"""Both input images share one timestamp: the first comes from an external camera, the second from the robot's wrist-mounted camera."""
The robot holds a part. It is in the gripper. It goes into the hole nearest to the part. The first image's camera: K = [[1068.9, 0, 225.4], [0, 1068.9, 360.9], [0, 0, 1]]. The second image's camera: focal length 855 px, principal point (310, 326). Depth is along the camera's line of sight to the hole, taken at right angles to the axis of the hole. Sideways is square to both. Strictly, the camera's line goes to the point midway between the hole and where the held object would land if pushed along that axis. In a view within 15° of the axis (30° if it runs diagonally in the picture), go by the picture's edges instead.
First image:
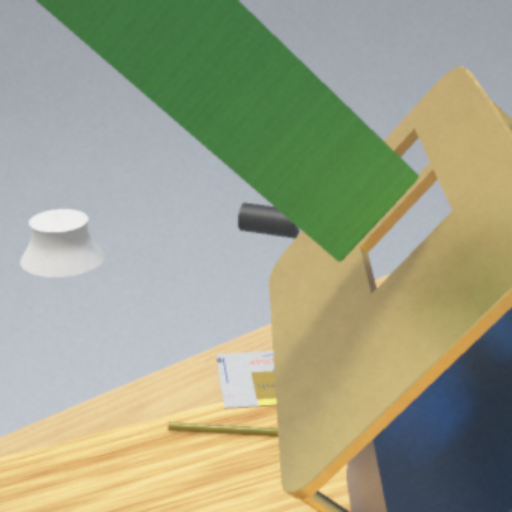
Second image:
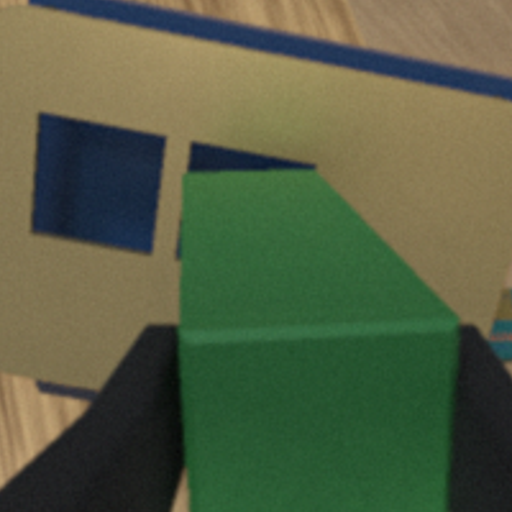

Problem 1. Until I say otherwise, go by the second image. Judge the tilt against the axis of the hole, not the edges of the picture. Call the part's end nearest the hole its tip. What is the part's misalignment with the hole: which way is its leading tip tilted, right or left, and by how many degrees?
Left, 7 degrees

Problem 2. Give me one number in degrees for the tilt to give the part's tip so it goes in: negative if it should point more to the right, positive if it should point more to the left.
-7°

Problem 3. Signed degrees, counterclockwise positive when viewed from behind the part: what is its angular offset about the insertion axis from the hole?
+11

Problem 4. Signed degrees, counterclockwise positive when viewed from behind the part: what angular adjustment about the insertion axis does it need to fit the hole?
-11

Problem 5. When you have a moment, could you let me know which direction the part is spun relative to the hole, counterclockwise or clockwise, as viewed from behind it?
Counterclockwise

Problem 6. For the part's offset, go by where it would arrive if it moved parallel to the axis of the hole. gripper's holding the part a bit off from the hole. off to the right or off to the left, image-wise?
to the right

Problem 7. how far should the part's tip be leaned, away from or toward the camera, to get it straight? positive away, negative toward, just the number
-6°

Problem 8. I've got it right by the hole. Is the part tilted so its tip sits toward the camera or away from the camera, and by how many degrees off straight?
Tip away from the camera, 6°

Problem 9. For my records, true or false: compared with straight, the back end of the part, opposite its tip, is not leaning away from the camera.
True
